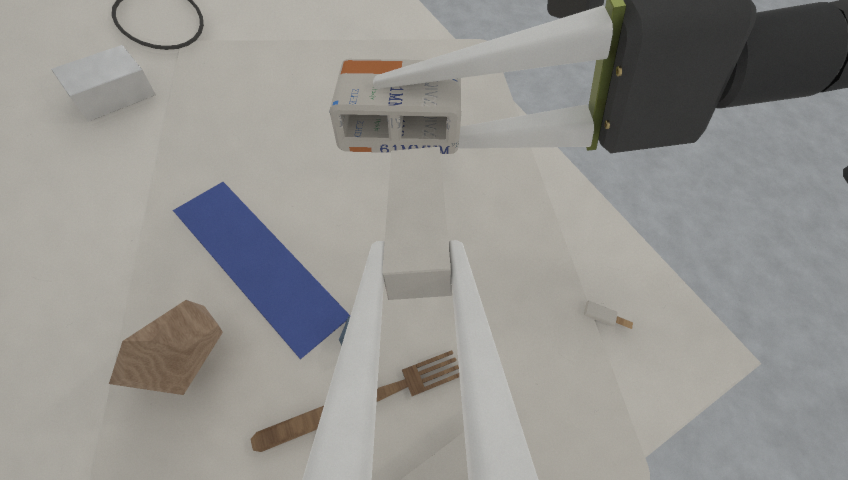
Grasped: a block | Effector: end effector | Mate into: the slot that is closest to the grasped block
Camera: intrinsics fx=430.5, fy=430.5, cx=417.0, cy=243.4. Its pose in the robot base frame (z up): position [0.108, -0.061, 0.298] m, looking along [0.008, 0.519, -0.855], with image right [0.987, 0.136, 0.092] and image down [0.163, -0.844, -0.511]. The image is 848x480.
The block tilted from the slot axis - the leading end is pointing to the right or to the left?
Left
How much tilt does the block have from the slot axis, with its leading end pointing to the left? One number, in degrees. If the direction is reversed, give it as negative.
+2.7
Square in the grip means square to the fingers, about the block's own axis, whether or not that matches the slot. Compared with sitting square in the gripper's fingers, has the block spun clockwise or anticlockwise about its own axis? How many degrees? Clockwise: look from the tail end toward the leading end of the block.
Anticlockwise, 4.9°
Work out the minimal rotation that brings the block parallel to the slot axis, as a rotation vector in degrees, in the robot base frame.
[13, 1, -2]
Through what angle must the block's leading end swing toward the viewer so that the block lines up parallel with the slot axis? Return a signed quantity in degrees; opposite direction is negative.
+12.7
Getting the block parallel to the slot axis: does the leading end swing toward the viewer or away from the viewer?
Toward
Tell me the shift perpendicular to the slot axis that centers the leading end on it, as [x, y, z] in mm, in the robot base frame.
[2.3, 0.2, -0.2]
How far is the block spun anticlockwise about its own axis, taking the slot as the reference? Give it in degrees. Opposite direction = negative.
+4.9
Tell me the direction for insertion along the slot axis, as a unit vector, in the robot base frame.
[-0.08, 0.99, -0.07]
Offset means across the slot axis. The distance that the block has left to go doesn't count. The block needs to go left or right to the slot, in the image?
Right
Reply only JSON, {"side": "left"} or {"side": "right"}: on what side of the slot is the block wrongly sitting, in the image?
{"side": "left"}
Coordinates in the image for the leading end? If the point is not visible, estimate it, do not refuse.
[416, 160]
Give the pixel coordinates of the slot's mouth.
[423, 129]
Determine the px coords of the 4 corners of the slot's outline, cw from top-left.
[399, 117], [446, 118], [445, 141], [400, 139]
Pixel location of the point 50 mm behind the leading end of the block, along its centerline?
[417, 221]
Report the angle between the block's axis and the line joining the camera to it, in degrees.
31.5°
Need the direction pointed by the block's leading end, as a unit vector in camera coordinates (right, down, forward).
[-0.01, -0.67, 0.74]
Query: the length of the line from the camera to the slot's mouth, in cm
24.8 cm
